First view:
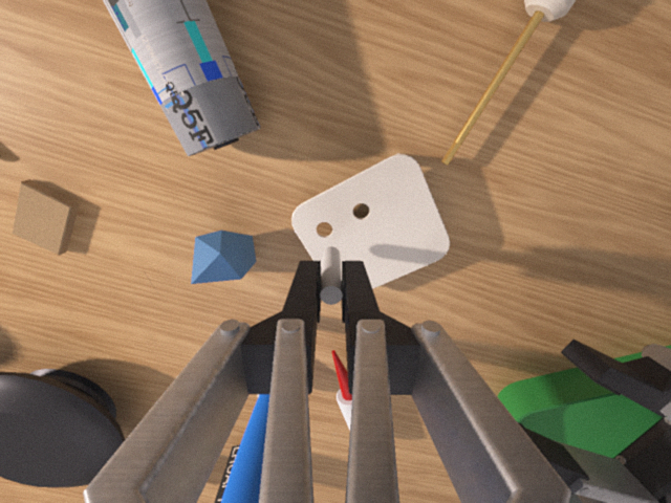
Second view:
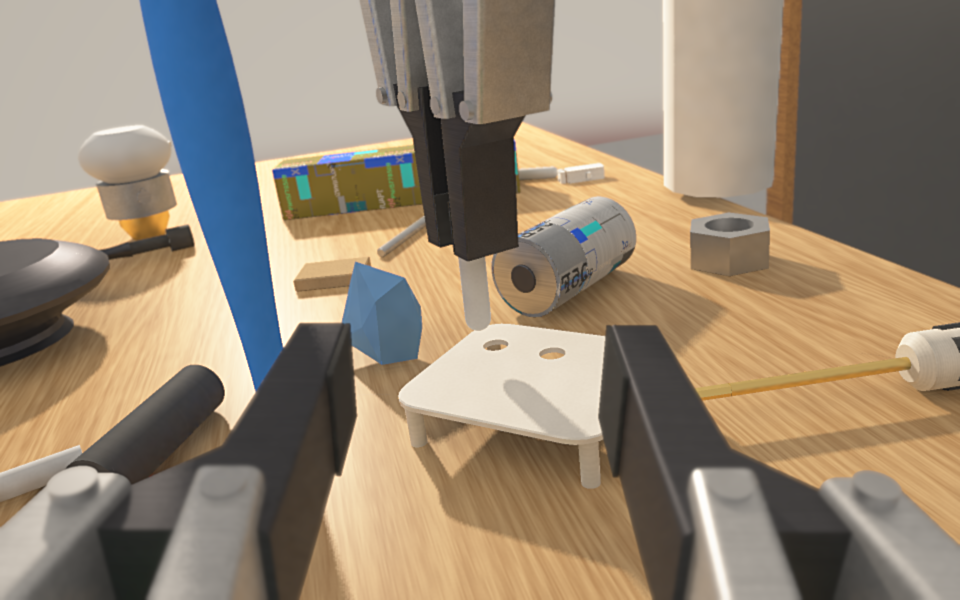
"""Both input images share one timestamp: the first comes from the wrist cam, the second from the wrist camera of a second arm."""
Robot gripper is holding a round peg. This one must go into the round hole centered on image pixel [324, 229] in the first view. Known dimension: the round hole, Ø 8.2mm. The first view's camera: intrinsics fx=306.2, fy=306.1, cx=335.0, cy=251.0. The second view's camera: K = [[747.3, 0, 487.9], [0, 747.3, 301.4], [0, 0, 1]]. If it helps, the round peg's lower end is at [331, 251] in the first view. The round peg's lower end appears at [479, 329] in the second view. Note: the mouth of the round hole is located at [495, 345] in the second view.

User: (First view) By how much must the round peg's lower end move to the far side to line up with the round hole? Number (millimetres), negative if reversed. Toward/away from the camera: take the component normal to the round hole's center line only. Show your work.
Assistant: The first view: tip at [331, 251], round hole at [324, 229]
The second view: tip at [479, 329], round hole at [495, 345]
Let g be the gap along the axis, d the offset away from the first view's camera, and s the offset to the right in the first view
s ≈ 4.5 mm
In the first view it looks 9.5 mm out along the axis: 0.37 g + 0.93 d - 0.04 s = 9.5
In the second view it looks 5.3 mm out along the axis: 0.9 g - 0.17 d - 0.39 s = 5.3
Solving: g = 9.1 mm, d = 6.8 mm
Answer: -6.8
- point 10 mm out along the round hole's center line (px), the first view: [323, 238]
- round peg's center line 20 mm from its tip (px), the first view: [331, 272]
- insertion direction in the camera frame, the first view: [0.02, -0.43, 0.90]
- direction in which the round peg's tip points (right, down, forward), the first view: [-0.01, -0.43, 0.90]
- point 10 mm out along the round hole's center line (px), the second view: [492, 316]
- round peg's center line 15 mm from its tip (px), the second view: [474, 284]
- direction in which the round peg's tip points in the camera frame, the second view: [0.09, 0.92, 0.39]
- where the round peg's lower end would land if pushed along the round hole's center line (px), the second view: [482, 356]
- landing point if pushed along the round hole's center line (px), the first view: [332, 243]
